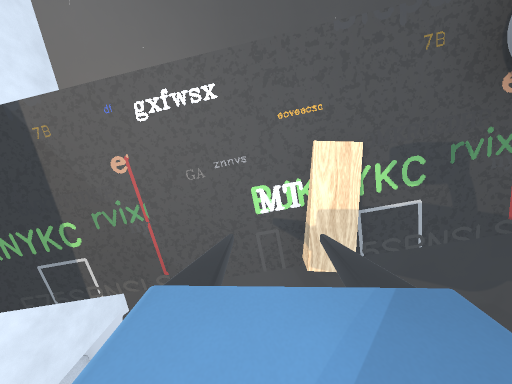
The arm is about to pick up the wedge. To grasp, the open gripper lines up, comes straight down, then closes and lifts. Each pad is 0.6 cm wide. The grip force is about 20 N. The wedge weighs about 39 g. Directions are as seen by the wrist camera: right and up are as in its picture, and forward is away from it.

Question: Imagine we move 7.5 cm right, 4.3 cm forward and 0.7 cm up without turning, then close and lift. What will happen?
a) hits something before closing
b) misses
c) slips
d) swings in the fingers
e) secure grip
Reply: a
